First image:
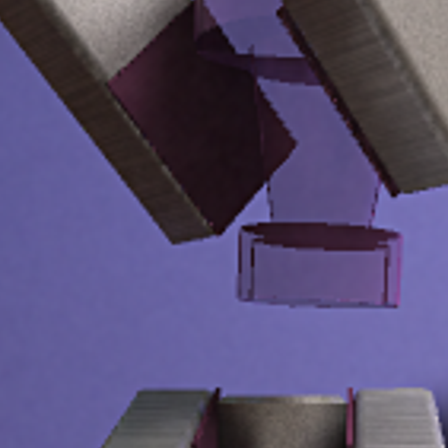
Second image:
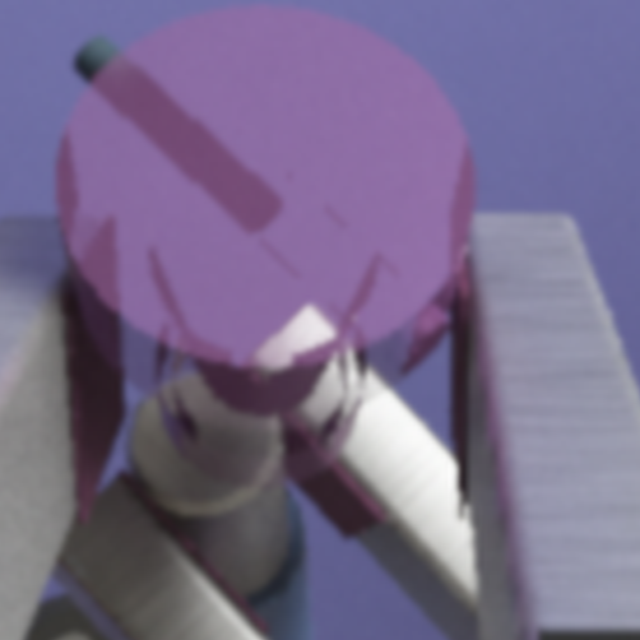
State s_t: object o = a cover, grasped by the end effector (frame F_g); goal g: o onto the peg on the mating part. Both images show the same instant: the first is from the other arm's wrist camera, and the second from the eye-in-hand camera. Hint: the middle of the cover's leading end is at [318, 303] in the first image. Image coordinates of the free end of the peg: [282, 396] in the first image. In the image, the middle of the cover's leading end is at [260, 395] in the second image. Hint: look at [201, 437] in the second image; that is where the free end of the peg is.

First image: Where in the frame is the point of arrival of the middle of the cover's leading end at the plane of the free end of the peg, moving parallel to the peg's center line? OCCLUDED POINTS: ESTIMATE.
[318, 395]
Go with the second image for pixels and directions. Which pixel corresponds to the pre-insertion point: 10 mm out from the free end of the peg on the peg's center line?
[195, 408]
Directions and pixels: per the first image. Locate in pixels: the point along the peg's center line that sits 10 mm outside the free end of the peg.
[282, 332]
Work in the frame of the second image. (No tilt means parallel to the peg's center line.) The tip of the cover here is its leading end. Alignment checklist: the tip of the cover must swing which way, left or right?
right
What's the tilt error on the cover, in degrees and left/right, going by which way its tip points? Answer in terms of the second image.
3° left
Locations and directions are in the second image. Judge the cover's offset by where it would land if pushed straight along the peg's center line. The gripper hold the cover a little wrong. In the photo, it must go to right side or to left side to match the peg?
Left side
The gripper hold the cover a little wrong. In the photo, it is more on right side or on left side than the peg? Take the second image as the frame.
Right side
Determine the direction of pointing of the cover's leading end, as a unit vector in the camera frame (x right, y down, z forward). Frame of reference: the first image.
[-0.05, 1.00, 0.08]
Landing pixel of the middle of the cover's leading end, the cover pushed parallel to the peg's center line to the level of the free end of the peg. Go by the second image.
[264, 437]
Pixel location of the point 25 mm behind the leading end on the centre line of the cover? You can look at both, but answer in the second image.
[263, 304]
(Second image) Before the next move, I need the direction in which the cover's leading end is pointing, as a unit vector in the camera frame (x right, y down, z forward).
[-0.08, 0.44, 0.89]
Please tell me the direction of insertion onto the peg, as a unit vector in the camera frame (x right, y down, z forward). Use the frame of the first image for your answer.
[0.00, 1.00, 0.04]
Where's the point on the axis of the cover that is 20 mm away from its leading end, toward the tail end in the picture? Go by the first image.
[323, 170]
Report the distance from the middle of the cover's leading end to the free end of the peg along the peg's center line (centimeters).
1.41
